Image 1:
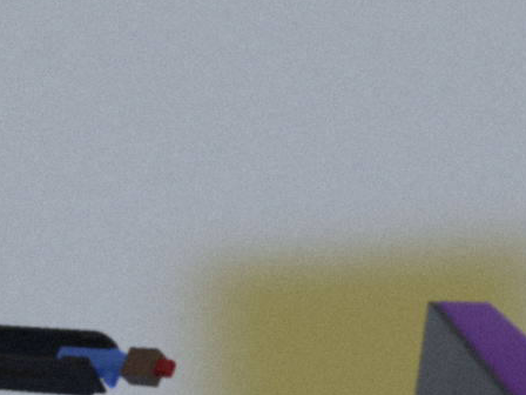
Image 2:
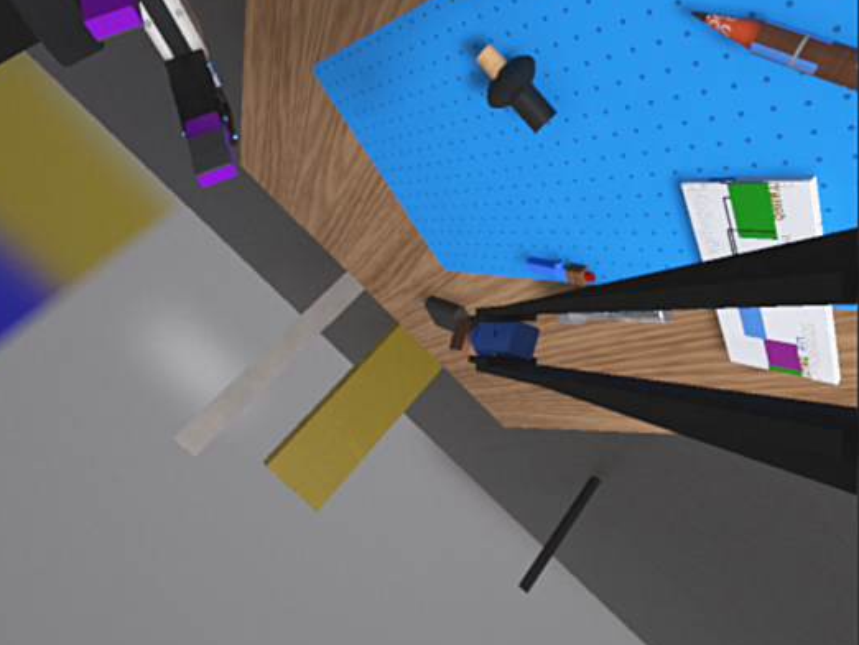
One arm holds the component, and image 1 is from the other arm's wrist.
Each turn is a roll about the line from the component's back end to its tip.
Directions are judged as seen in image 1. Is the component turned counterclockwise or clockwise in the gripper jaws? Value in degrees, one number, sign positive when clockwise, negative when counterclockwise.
-18
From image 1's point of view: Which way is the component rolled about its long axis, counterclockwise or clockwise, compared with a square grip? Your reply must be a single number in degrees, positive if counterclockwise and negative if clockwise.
18
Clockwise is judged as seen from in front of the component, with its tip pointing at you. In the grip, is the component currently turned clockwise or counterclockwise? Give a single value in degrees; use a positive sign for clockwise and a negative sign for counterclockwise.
-18
